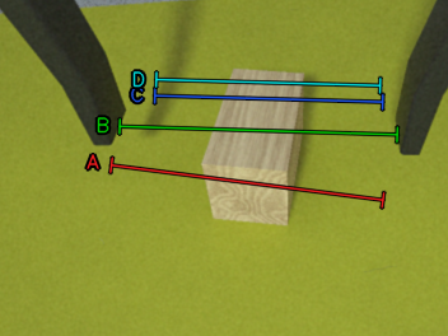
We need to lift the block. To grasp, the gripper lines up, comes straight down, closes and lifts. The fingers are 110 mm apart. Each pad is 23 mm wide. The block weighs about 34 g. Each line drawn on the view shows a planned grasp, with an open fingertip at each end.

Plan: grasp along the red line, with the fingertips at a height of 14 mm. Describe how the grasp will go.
It's held firmly, and lifts cleanly.
